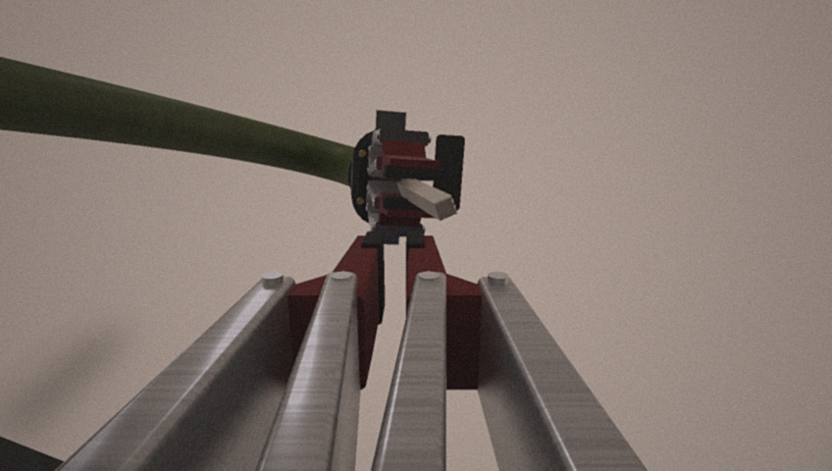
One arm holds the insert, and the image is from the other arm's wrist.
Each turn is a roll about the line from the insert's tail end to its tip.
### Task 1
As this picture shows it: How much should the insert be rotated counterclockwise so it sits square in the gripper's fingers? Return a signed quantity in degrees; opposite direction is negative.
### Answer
-25.6
